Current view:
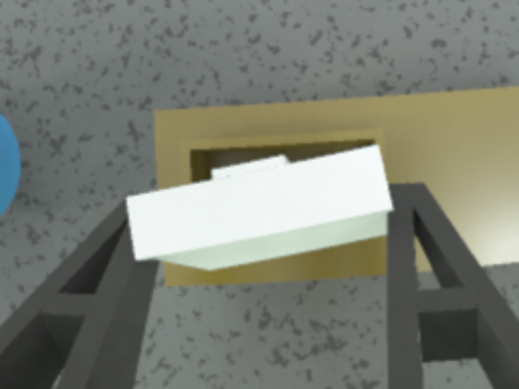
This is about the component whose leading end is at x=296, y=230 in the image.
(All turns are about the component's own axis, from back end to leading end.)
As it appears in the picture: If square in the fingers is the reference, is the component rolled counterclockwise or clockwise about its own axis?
Counterclockwise
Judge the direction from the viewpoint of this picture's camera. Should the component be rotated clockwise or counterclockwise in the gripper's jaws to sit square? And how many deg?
Clockwise, 9.6°
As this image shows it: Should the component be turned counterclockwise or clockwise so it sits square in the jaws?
Clockwise
